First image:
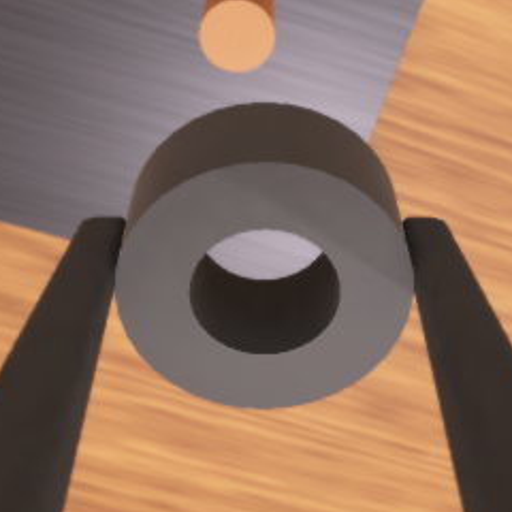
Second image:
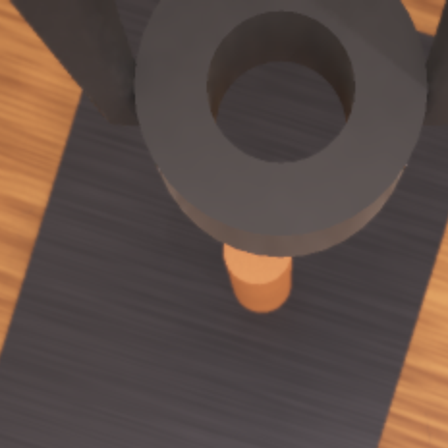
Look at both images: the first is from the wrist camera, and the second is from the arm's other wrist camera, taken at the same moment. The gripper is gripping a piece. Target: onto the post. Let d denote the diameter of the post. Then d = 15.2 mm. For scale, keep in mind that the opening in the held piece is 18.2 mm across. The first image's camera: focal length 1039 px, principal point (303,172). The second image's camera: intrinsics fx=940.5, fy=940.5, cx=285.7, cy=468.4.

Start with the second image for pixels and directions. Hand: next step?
Tilt the piece's tail end 3° toward the top of the picture, pivoting on its leading end. Shift the piece 6 mm left and 1 mm toward the top of the picture. Then guide it straight on.
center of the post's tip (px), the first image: (237,36)
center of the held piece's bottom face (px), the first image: (264,223)
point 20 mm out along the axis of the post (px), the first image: (234,69)
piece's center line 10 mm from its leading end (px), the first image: (264,264)
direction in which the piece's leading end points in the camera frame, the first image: [-0.04, -0.48, 0.88]
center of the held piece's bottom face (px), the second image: (280,127)
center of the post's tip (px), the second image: (257,250)
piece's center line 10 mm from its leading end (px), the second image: (280,104)
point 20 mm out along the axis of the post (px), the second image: (254,227)
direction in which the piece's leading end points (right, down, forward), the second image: [-0.01, -0.06, 1.00]
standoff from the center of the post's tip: 78 mm
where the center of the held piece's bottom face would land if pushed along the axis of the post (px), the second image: (282,255)
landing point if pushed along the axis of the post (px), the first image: (265,41)
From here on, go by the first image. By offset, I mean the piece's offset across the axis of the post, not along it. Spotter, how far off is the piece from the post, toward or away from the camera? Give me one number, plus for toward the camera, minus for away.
-1 mm
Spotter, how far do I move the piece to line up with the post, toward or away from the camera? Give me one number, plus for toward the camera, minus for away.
+1 mm
